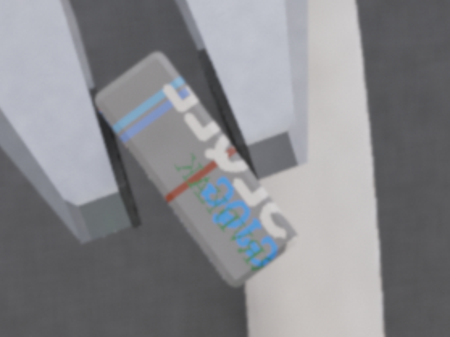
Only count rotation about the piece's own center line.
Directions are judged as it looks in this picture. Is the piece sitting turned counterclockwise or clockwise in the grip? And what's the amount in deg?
Counterclockwise, 17°
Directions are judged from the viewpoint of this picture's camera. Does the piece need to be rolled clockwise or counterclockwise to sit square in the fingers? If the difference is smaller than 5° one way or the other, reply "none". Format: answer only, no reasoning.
Clockwise
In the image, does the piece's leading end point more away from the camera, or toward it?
Toward
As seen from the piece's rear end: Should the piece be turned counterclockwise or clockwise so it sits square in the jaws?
Counterclockwise
